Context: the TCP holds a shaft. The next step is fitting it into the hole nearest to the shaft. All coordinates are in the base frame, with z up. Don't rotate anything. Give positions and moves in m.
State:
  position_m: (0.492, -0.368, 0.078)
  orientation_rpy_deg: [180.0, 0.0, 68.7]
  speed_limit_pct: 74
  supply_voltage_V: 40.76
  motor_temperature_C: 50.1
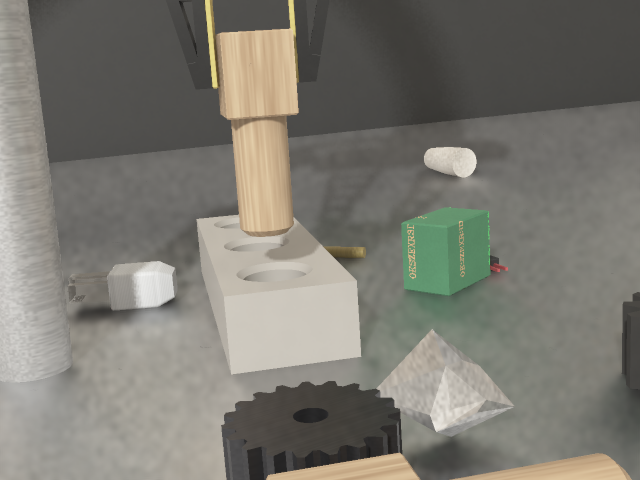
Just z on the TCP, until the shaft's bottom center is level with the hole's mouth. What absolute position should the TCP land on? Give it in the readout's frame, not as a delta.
(0.492, -0.368, 0.066)
